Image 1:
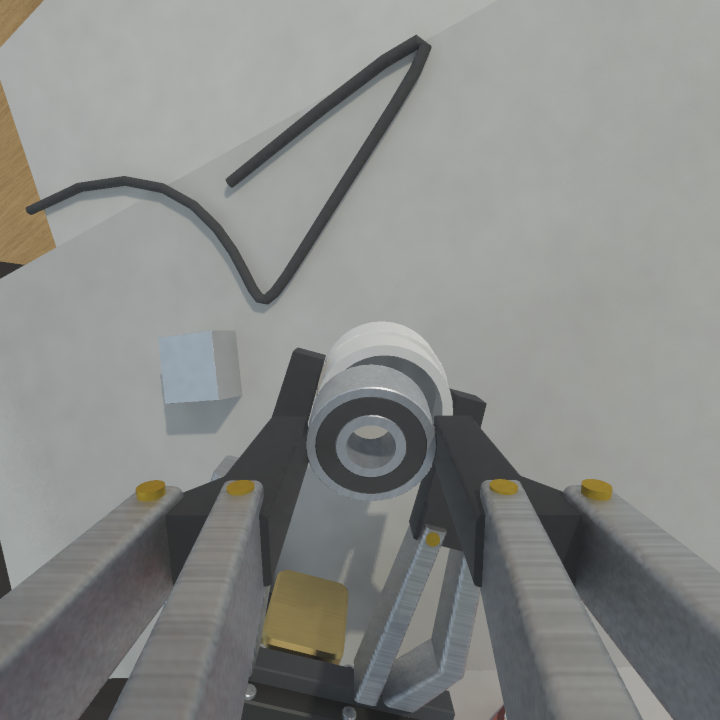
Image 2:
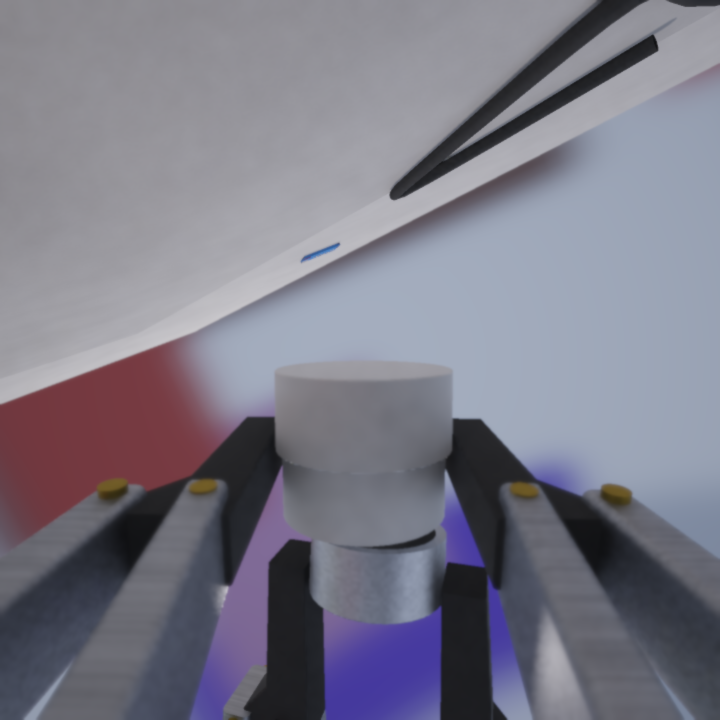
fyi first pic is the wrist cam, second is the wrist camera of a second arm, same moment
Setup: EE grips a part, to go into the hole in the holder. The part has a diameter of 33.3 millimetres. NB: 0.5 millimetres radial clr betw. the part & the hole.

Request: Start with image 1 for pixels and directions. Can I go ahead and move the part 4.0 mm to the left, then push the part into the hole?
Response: No. That move goes the wrong way. Swing the part's back end 7 deg toward the viewer, pivoting on its leading end. Shift the part 4.0 mm to the right. Then slide it straight in.
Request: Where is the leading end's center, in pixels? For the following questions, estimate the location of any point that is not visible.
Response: (370, 419)
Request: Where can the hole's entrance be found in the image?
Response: (384, 412)
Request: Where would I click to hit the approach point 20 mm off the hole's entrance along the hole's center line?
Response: (386, 439)
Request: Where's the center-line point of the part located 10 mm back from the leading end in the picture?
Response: (370, 437)
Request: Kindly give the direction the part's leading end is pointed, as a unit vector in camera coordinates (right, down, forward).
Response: [0.01, -0.35, 0.93]
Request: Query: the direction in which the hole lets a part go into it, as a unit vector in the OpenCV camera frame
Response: [0.02, -0.23, 0.97]
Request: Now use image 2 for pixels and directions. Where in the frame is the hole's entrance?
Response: (363, 507)
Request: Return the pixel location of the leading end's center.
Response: (378, 528)
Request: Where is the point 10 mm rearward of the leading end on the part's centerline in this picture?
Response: (377, 568)
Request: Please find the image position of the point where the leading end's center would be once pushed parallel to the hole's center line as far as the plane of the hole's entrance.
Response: (378, 509)
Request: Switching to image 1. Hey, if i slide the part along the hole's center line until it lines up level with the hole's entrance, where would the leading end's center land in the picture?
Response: (370, 413)
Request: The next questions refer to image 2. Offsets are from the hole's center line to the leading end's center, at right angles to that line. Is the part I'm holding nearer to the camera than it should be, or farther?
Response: It's nearer than it should be.
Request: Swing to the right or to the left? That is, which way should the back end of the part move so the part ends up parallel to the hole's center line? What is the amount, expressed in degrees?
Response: Right, 2 deg
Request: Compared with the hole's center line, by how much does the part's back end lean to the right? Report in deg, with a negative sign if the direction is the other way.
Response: -2
